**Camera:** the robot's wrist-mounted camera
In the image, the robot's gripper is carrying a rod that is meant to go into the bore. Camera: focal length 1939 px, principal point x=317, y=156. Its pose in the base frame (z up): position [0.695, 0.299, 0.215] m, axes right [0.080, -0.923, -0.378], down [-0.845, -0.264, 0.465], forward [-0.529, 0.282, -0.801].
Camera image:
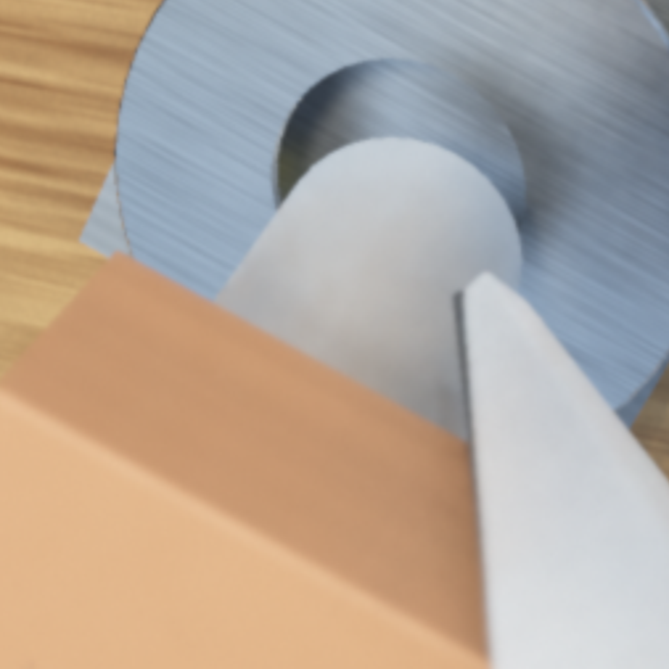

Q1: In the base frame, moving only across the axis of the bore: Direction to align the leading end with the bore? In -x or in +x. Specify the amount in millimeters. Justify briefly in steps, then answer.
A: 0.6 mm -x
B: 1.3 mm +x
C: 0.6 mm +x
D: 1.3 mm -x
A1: Move right ≈ -4.5 mm, along [0.15, -0.98, -0.11]
Move down in the image ≈ -2.1 mm, along [-0.96, -0.17, 0.22]
x: -4.5 × 0.15 + -2.1 × -0.96 = 1.3 mm
=> B
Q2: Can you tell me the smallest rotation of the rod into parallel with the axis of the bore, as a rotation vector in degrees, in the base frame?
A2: [-4, 1, 1]
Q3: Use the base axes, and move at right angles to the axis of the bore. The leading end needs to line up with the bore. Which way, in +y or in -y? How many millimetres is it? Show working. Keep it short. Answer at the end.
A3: Move right ≈ -4.5 mm, along [0.15, -0.98, -0.11]
Move down in the image ≈ -2.1 mm, along [-0.96, -0.17, 0.22]
y: -4.5 × -0.98 + -2.1 × -0.17 = 4.8 mm
=> +y, 4.8 mm
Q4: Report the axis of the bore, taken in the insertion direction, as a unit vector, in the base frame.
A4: [-0.24, 0.07, -0.97]
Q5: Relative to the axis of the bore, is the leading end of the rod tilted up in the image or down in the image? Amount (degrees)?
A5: up, 2°
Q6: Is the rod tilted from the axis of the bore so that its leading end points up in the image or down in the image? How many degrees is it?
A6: up, 2°
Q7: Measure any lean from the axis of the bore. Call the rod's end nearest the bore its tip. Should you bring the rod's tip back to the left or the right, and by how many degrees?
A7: The right, 4°
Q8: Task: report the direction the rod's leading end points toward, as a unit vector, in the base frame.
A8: [-0.22, 0.14, -0.96]
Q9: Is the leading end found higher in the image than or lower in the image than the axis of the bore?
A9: lower
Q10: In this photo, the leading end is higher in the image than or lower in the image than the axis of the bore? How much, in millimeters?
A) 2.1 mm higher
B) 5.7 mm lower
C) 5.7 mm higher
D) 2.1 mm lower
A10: D
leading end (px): x=398, y=256
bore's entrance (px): x=396, y=186
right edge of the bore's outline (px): x=525, y=197
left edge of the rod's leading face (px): x=277, y=247
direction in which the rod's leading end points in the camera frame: [0.22, -0.30, 0.93]
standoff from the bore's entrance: 16.5 mm
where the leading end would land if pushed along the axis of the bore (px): x=435, y=208
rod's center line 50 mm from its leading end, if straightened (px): x=237, y=461
